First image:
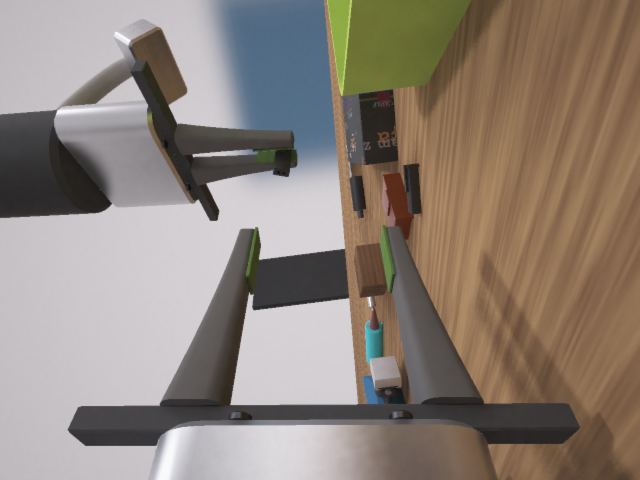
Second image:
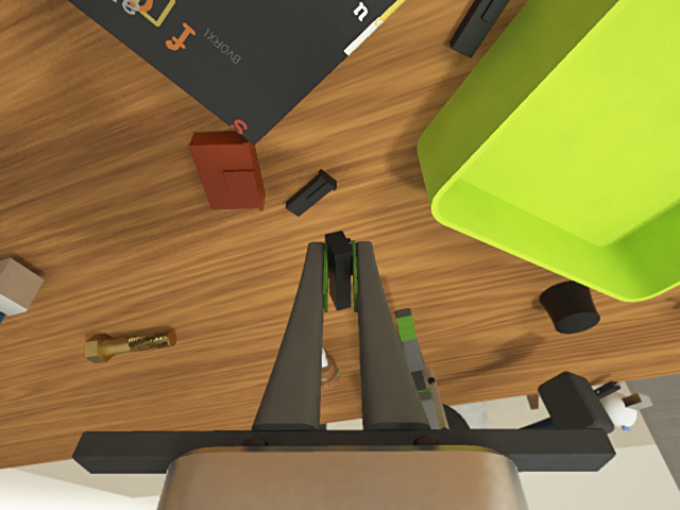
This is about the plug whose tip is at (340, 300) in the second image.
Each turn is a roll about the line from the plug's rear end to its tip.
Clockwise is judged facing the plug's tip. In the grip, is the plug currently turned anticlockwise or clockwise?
Clockwise
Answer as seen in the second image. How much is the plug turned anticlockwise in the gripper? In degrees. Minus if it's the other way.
19
